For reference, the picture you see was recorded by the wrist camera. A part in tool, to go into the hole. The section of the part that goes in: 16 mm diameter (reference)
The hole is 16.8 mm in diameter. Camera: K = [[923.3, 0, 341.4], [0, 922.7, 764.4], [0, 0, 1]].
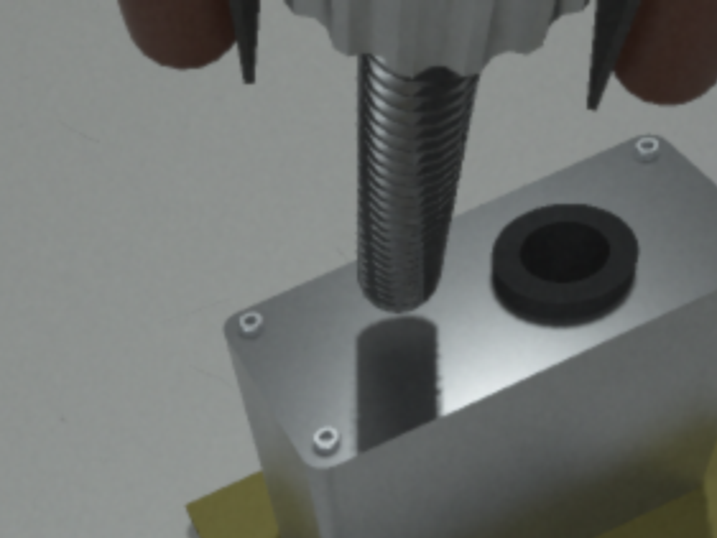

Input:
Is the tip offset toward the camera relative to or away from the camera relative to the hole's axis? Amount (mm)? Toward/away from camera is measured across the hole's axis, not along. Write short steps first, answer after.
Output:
Tip at (398, 271), hole at (564, 251)
Gap along the axis ≈ 5.0 mm
Pushed straight in, it lands at (399, 295)
Its miss has a component of 36.1 px toward the camera
Scale that way ≈ 3.69 px/mm
Offset = 36.1 / 3.69 = 9.8 mm
Answer: 9.8 mm toward

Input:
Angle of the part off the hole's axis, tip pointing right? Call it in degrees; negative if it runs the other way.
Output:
-7

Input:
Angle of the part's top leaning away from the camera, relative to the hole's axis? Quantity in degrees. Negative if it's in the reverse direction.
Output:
-27

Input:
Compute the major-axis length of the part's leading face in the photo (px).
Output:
80

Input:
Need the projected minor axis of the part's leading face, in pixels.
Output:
77

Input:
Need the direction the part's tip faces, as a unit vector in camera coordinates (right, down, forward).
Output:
[0.01, -0.05, 1.00]

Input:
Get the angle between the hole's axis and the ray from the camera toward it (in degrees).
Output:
53
